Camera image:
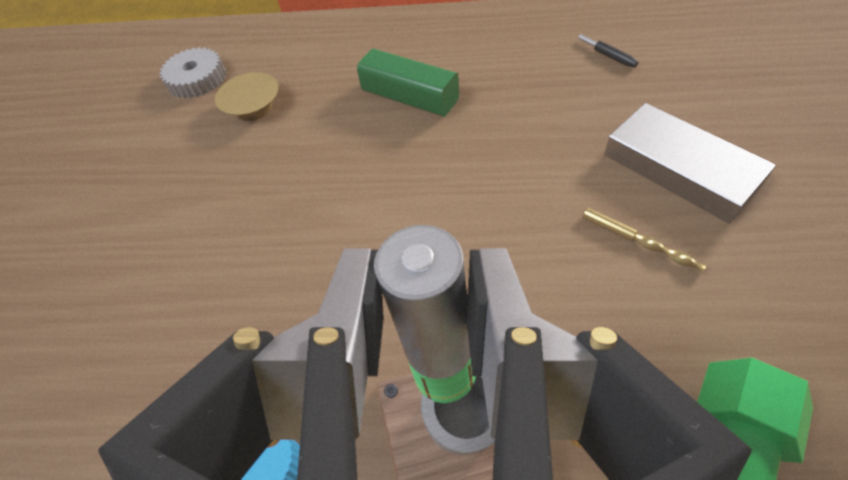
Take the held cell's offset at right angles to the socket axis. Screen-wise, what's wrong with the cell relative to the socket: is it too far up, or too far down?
It's too far up on the screen.
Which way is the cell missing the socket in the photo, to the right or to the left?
It's missing it to the left.
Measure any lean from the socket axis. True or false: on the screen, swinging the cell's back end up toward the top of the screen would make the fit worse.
True
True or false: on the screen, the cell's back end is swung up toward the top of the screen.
True
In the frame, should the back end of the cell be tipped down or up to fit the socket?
down
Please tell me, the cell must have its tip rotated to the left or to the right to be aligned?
To the left.
